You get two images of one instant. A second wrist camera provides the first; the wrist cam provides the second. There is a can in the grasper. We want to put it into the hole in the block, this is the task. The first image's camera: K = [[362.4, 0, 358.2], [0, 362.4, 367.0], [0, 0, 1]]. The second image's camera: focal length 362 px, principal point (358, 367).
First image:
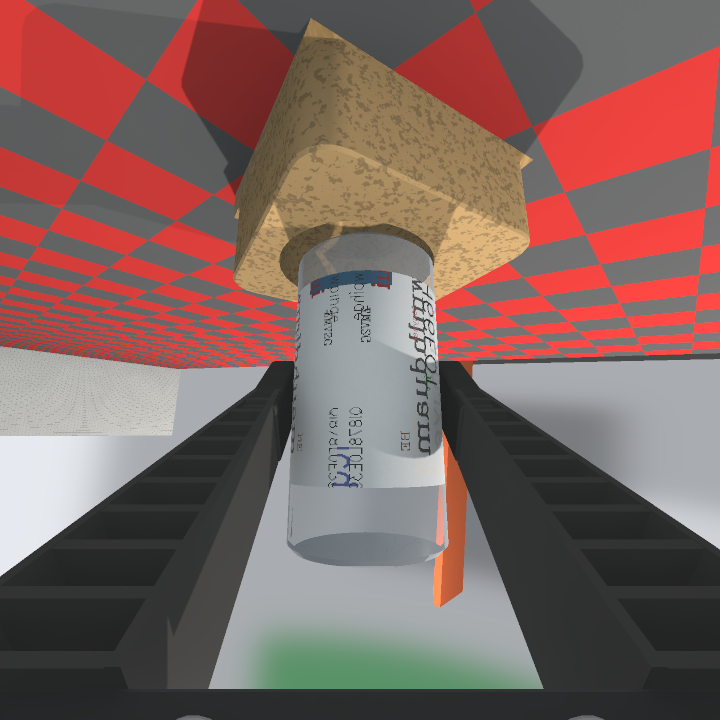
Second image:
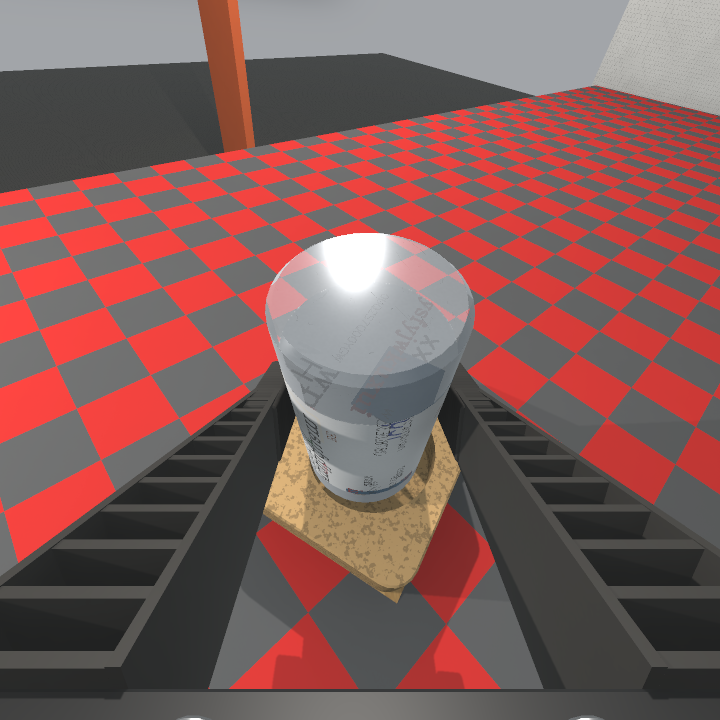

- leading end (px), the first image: (365, 268)
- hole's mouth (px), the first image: (356, 269)
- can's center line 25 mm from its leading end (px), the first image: (366, 330)
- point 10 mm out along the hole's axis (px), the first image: (356, 292)
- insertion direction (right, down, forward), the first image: [0.00, -0.97, 0.25]
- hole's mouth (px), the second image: (371, 446)
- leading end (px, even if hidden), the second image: (364, 446)
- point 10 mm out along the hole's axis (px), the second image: (372, 437)
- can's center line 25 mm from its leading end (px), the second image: (365, 423)
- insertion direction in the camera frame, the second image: [0.00, 0.56, 0.83]
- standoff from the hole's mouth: 0.2 mm
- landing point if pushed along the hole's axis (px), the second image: (364, 447)
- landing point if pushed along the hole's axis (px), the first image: (365, 268)
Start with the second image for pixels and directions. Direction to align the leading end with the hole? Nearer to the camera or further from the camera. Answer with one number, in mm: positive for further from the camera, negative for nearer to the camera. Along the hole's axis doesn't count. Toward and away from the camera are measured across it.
0.5
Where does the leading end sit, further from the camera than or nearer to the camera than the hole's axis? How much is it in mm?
nearer, 0.5 mm
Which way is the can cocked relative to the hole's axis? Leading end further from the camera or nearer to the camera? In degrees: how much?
0.0°
